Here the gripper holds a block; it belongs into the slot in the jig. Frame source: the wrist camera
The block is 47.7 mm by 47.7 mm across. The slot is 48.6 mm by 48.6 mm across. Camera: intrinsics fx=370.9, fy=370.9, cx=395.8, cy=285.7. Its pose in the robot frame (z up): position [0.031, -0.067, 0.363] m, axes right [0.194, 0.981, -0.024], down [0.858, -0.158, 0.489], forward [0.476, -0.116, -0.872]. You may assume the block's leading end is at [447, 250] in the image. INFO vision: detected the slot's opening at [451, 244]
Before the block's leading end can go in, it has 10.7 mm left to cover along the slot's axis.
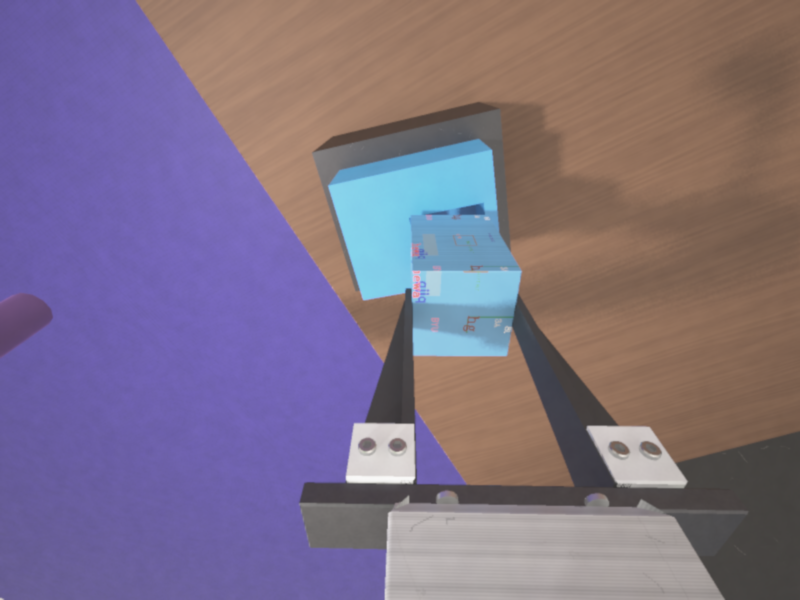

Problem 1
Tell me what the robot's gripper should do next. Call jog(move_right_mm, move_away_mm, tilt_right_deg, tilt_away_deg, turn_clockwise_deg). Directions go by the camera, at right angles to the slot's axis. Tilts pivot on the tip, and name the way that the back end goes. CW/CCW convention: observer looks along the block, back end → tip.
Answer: jog(3.5, 1.6, 0, 0, -12)

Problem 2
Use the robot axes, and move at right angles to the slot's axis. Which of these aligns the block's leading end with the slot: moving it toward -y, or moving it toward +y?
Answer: +y

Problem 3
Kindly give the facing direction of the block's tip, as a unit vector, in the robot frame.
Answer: [0.00, 0.00, -1.00]

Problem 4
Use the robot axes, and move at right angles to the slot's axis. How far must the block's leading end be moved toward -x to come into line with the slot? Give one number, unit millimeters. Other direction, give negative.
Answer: -1.3

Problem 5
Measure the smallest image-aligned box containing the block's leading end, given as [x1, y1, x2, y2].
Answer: [410, 214, 488, 282]

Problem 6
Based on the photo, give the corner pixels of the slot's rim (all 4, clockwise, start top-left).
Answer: [408, 217], [483, 202], [490, 269], [422, 281]

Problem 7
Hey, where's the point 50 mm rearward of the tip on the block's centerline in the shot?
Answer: [456, 288]

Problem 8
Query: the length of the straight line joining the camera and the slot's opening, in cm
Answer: 25.5 cm

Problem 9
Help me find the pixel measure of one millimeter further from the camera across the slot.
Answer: 1.4

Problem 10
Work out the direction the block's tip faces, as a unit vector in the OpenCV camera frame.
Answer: [0.02, -0.49, 0.87]

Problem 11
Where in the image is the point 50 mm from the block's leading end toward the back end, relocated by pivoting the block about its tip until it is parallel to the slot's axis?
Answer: [456, 288]

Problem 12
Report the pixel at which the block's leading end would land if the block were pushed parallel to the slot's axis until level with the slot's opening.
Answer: [445, 243]

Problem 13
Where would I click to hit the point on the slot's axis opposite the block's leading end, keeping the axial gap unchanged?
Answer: [453, 250]
